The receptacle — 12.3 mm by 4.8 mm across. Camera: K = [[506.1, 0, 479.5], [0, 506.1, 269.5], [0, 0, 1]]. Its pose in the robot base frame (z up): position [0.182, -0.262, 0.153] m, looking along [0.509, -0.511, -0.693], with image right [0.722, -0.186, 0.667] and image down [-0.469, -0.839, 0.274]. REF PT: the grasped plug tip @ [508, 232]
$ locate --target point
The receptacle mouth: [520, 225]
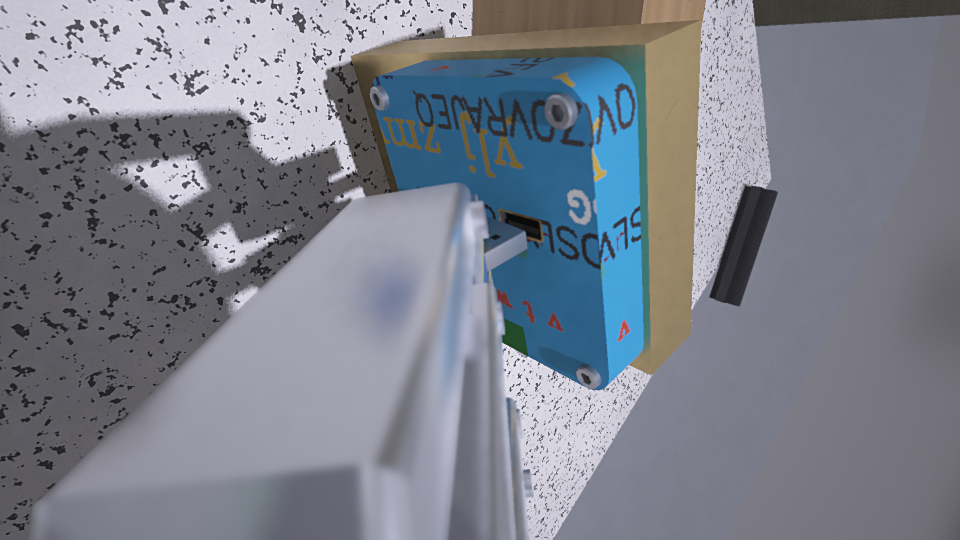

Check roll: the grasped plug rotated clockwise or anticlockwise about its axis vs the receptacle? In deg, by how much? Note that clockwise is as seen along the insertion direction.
1 deg clockwise

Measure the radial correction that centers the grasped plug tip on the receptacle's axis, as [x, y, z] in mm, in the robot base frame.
[0.0, 0.0, 0.1]

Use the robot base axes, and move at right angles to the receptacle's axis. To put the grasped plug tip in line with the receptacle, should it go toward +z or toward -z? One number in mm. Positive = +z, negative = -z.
0

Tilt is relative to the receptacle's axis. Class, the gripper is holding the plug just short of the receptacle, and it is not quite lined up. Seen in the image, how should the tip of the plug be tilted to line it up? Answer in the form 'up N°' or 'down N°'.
up 3°

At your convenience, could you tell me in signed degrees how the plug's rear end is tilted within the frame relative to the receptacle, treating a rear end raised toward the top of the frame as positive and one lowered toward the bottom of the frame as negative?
+3°

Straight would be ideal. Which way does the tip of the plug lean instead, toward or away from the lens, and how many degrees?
Toward the lens, 3°

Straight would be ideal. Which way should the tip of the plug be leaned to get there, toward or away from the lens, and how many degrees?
Away from the lens, 3°

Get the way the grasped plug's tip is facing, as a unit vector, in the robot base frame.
[1.00, -0.01, 0.06]

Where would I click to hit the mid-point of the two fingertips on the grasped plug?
[460, 248]

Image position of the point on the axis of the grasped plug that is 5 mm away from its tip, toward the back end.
[491, 241]

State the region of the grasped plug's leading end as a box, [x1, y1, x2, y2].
[489, 216, 528, 248]

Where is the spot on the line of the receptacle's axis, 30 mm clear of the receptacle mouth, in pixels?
[415, 290]

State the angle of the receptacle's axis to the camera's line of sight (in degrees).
53

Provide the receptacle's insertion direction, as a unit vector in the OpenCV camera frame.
[0.72, -0.47, 0.51]

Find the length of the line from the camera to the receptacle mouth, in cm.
11.5 cm

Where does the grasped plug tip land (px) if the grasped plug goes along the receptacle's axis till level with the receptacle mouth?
[520, 225]

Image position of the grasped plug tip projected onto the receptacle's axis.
[508, 232]
